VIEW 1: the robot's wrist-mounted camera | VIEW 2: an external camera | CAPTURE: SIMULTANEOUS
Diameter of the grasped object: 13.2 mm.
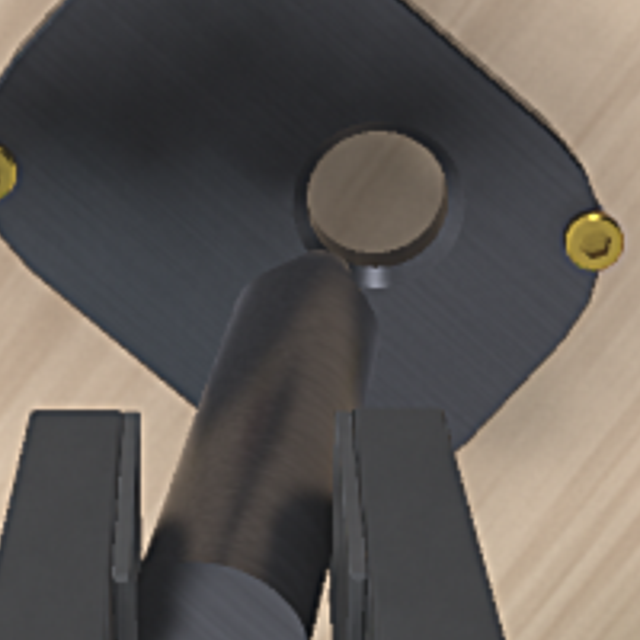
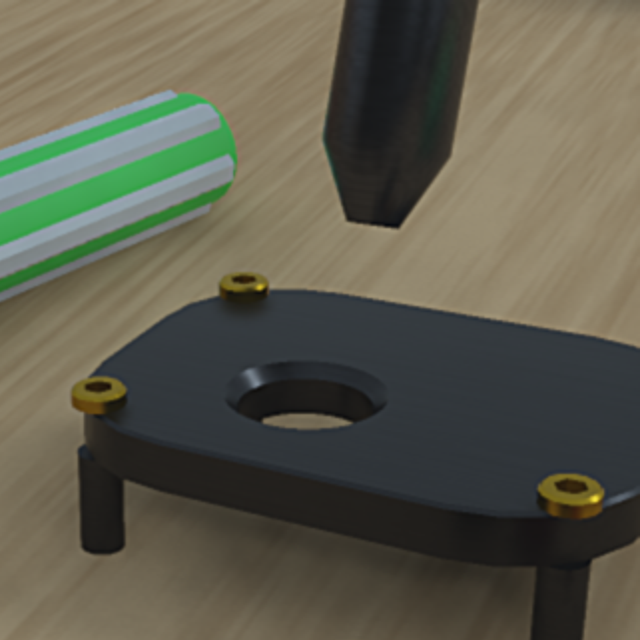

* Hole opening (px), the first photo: [379, 205]
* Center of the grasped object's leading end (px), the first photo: [322, 274]
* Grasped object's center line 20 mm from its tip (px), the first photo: [277, 425]
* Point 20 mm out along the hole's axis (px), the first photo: [398, 281]
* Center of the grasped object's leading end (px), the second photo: [372, 225]
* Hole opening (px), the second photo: [305, 393]
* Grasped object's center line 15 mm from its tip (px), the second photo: [398, 77]
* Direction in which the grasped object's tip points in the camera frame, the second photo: [-0.14, 0.98, 0.17]
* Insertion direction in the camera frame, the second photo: [0.05, 0.89, 0.45]
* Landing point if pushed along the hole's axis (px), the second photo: [365, 386]
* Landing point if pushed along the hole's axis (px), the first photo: [312, 206]

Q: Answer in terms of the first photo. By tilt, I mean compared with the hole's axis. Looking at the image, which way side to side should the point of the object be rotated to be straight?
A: Left

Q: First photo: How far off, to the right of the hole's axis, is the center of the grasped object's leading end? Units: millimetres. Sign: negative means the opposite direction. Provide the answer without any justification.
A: -7

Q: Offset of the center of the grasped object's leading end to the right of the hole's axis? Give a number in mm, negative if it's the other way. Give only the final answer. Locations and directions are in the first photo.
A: -7

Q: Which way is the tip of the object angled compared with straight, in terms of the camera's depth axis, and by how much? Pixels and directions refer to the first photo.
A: Toward the camera, 13°

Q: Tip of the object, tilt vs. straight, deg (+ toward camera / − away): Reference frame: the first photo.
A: 13°
